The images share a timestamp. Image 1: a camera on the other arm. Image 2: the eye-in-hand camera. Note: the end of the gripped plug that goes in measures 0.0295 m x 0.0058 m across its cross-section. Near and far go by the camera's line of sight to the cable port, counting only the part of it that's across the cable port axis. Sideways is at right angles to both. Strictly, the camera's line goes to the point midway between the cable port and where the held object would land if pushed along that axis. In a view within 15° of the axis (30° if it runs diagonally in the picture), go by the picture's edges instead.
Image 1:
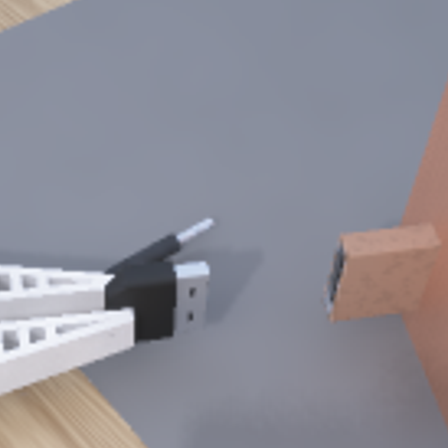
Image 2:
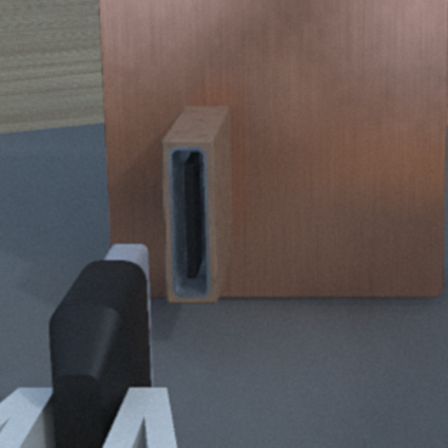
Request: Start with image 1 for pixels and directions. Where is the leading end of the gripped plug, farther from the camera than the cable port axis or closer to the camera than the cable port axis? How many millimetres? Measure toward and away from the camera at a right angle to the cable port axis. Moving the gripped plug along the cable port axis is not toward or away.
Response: 4.1 mm farther
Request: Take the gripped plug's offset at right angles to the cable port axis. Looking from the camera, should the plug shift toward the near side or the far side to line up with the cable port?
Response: Near side
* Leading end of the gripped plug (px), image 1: (204, 296)
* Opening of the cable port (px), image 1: (334, 279)
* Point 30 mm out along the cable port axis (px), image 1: (247, 290)
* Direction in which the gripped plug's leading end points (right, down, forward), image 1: [0.98, -0.14, 0.11]
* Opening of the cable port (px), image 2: (189, 223)
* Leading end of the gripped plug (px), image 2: (133, 333)
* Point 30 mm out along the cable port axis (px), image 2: (164, 281)
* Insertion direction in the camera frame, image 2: [0.00, -0.21, 0.98]
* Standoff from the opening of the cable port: 43.7 mm
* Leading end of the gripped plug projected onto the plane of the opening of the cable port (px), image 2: (176, 238)
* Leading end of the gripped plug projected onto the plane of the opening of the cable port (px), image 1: (330, 279)
